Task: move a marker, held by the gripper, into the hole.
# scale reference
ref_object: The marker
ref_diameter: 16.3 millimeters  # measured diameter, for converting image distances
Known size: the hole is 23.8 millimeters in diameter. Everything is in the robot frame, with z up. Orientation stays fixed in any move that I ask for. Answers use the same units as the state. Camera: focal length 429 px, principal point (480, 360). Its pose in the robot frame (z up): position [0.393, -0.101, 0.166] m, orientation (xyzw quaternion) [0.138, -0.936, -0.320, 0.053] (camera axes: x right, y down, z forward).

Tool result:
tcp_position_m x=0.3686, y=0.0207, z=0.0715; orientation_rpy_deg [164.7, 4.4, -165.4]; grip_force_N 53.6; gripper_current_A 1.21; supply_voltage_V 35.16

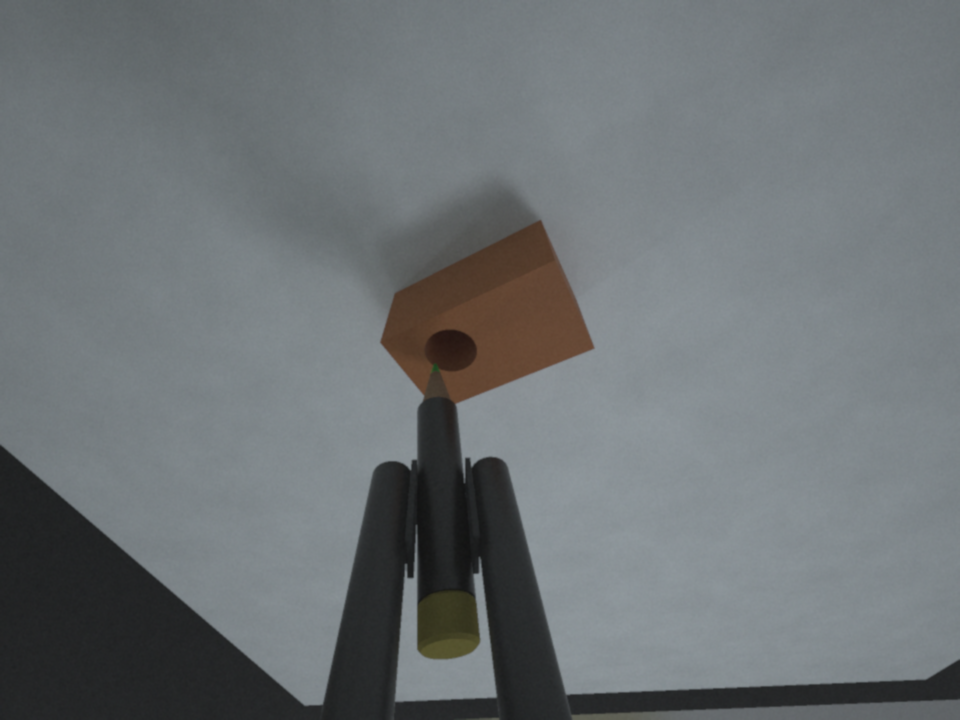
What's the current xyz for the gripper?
x=0.3686, y=0.0207, z=0.0715
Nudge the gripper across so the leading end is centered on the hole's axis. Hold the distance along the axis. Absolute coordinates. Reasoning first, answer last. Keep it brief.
Now at x=0.3686, y=0.0207, z=0.0715
Move by x=-0.0052, y=-0.0087, z=0.0000
x: 0.3686 - 0.0052 = 0.3634
y: 0.0207 - 0.0087 = 0.0120
z: 0.0715 + 0.0000 = 0.0715
Answer: x=0.3634, y=0.0120, z=0.0715
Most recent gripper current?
1.21 A
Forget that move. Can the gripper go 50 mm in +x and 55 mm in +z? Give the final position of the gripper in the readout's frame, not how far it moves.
x=0.4186, y=0.0207, z=0.1265
